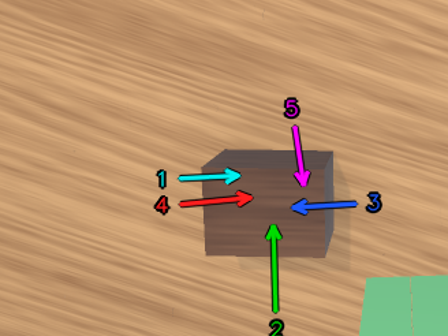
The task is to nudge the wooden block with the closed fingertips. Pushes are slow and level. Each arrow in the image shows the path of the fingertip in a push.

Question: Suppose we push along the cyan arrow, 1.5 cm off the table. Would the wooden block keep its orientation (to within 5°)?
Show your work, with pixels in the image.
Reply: The push goes from (180, 178) to (238, 175).
In the image, it goes mostly right.
The center of mass is at (272, 200).
The push's line passes above the center of mass.
Pushing right, above the center of mass, turns it clockwise.
Answer: No
